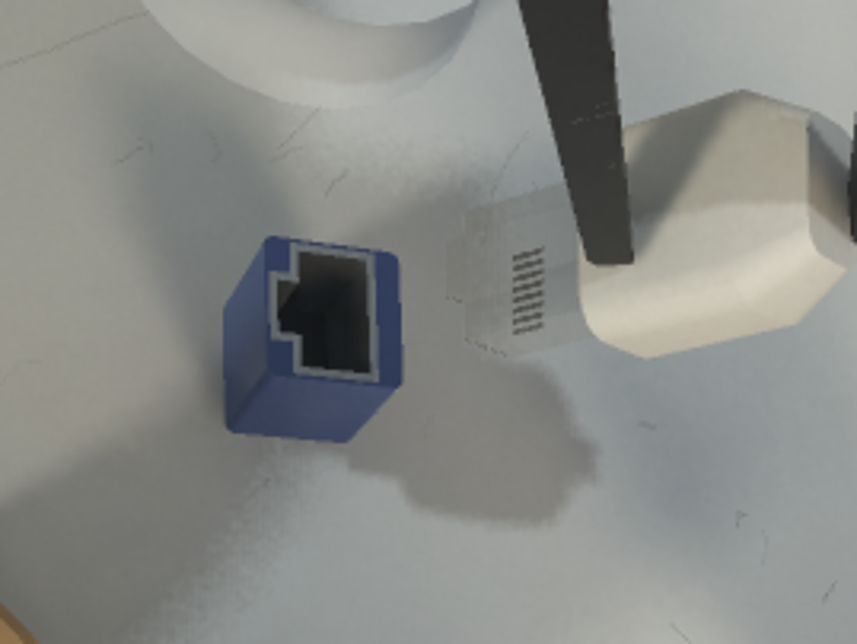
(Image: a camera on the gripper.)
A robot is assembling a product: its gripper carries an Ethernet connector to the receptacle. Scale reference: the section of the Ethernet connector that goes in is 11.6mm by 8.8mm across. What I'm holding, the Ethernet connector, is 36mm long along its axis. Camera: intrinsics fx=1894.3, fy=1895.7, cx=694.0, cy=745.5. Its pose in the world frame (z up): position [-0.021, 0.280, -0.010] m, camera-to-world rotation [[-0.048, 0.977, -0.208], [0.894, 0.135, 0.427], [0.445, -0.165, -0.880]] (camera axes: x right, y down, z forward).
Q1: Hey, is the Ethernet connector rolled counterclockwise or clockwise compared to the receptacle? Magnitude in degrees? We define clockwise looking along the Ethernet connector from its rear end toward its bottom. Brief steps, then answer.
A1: Across its bottom, its midline runs from (485, 224) to (485, 349)
Matched to the receptacle, that would run from (485, 224) to (485, 349)
So it's rolled about 0°
Answer: 0°
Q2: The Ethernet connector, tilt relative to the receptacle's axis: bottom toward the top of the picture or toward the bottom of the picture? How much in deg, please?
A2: 2° up
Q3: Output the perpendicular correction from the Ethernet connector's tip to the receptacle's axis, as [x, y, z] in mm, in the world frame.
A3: [-5.0, -7.6, 0.0]
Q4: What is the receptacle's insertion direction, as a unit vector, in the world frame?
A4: [0.00, 0.00, -1.00]
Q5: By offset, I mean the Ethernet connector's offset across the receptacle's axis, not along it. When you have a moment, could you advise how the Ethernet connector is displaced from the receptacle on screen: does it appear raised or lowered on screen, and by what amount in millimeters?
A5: Lowered, 5.4 mm
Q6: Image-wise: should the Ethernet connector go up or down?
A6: Up
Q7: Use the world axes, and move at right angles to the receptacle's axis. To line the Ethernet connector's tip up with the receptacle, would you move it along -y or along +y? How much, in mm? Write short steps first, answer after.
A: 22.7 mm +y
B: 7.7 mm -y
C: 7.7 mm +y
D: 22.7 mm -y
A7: Move right ≈ -7.4 mm, along [-0.05, 1.00, 0.00]
Move toward the bottom of the picture ≈ -5.4 mm, along [1.00, 0.05, 0.00]
y: -7.4 × 1.0 + -5.4 × 0.05 = -7.7 mm
Answer: B
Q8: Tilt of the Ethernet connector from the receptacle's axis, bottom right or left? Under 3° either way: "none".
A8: Left
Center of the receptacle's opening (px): (334, 312)
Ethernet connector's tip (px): (485, 286)
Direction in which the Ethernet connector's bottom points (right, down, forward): [-0.81, 0.07, 0.58]
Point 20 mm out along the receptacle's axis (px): (395, 231)
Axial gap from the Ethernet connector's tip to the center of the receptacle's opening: 23.8 mm
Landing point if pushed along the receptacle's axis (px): (403, 376)
